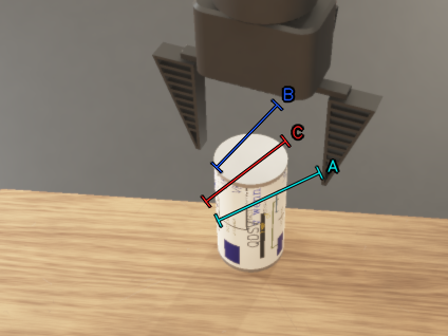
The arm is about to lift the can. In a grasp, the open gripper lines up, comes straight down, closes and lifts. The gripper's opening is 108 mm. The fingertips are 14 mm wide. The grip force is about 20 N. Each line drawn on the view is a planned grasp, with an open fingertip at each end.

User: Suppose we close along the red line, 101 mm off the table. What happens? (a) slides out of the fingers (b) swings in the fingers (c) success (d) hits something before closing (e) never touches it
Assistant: c
